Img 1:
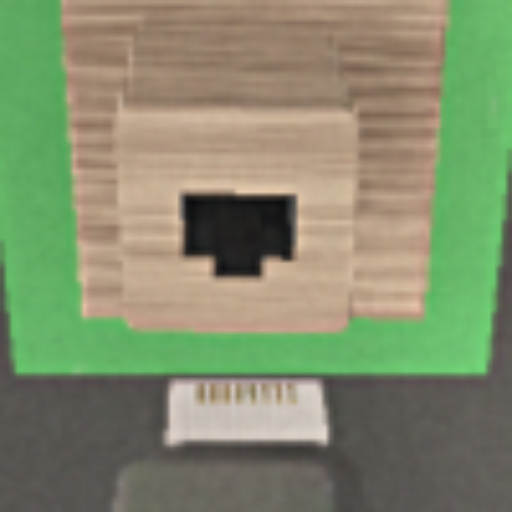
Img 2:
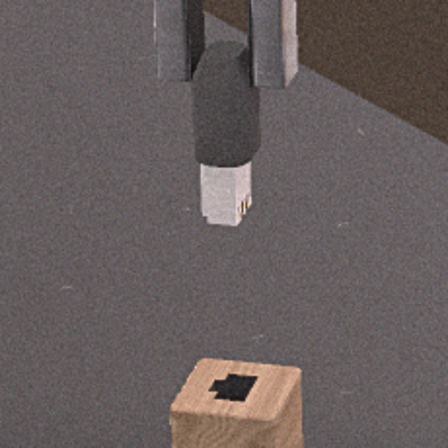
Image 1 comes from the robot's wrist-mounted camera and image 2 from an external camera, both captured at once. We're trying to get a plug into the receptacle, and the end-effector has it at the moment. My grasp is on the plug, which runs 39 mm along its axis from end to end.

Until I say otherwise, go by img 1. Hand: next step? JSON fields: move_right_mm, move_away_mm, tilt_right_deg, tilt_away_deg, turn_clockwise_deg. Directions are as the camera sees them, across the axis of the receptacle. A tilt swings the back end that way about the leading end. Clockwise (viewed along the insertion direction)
{"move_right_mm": 0.0, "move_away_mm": -0.1, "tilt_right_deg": 0, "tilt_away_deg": 0, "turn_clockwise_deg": 0}
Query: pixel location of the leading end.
[245, 418]
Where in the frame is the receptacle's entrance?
[238, 226]
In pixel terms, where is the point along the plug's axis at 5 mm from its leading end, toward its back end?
[246, 448]
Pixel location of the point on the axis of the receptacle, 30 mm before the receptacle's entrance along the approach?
[243, 345]
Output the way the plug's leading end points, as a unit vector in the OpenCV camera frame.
[-0.08, -0.54, 0.83]
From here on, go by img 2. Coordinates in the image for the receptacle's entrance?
[236, 387]
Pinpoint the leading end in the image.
[229, 214]
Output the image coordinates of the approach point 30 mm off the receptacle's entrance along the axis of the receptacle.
[231, 269]
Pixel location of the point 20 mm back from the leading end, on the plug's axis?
[226, 131]
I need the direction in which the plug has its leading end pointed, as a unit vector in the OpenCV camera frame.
[-0.02, 0.91, 0.41]
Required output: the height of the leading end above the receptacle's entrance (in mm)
44
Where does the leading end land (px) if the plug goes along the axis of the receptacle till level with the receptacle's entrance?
[235, 387]
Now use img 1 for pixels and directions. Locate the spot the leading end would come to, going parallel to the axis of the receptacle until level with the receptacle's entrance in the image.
[238, 227]
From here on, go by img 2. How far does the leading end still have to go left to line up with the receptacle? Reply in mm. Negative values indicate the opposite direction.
0
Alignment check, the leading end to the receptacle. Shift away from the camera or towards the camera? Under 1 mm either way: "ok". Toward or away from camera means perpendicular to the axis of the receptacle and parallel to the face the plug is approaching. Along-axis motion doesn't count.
ok
